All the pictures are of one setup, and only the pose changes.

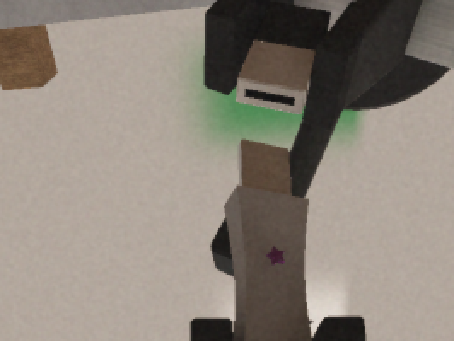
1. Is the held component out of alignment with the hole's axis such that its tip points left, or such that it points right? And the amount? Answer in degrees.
left, 18.4°

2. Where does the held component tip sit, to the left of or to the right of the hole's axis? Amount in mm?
right, 2.5 mm

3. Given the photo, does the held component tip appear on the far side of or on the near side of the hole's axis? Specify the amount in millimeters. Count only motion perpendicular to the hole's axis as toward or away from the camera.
far side, 1.9 mm

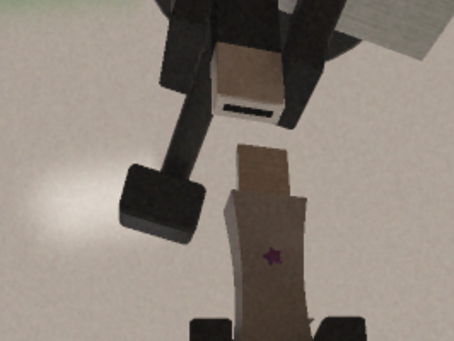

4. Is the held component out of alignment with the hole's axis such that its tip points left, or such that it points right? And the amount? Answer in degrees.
left, 0.2°

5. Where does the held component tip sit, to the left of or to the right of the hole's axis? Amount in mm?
right, 2.6 mm

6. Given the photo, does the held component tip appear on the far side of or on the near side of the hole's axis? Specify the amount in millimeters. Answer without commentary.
far side, 0.6 mm

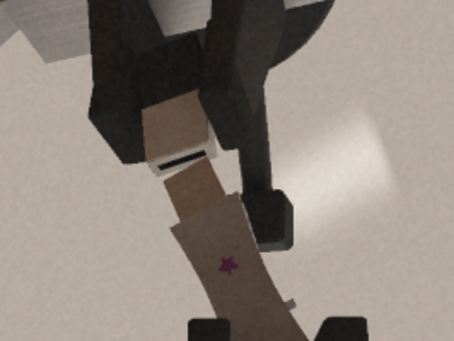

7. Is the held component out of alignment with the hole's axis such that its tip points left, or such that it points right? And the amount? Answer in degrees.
left, 14.6°

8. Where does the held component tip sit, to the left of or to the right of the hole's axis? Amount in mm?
right, 0.6 mm

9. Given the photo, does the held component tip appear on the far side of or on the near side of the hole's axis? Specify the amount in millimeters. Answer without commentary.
near side, 1.4 mm
